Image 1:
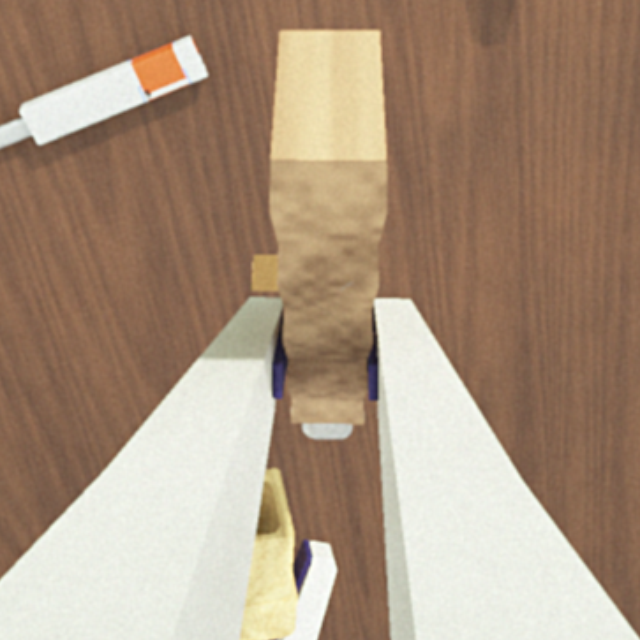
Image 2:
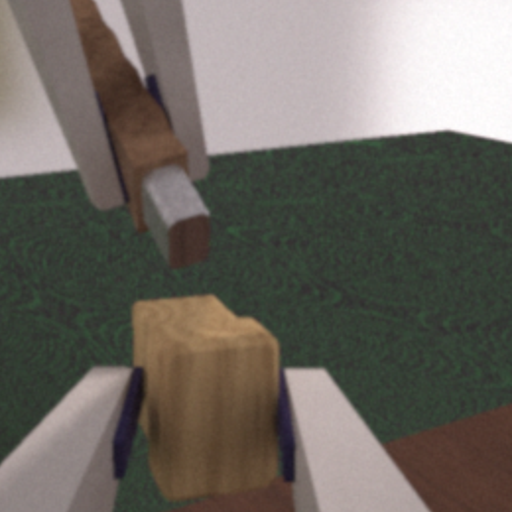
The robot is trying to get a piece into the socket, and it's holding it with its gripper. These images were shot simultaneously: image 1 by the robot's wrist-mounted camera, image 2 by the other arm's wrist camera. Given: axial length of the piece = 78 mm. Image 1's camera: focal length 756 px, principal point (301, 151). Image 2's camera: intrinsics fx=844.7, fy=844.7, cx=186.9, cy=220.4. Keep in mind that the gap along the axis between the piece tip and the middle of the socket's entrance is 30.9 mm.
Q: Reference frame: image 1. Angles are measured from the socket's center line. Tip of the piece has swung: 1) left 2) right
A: 2
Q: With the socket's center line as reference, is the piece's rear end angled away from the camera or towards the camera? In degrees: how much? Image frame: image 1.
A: towards, 34 deg
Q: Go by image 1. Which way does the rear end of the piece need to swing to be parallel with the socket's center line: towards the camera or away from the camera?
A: away
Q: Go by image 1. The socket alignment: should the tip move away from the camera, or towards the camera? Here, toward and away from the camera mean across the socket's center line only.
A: away
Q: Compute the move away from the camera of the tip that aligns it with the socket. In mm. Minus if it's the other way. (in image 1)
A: 8.4
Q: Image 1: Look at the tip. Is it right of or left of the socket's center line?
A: right
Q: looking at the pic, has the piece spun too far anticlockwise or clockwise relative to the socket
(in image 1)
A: clockwise
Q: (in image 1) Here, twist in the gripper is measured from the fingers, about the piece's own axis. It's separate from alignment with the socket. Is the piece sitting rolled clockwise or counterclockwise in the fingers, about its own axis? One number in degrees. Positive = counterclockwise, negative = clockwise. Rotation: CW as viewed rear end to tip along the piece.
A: 1
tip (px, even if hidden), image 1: (327, 398)
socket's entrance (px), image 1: (253, 503)
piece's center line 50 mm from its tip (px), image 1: (328, 246)
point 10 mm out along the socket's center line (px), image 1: (255, 461)
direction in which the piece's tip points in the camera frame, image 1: [0.02, 0.64, 0.77]
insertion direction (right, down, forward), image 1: [-0.05, 0.96, 0.29]
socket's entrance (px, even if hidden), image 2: (175, 357)
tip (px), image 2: (189, 241)
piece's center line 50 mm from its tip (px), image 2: (105, 91)
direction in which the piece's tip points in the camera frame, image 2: [0.38, 0.67, -0.63]
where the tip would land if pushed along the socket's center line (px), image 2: (242, 284)
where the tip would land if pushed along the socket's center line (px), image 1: (318, 539)
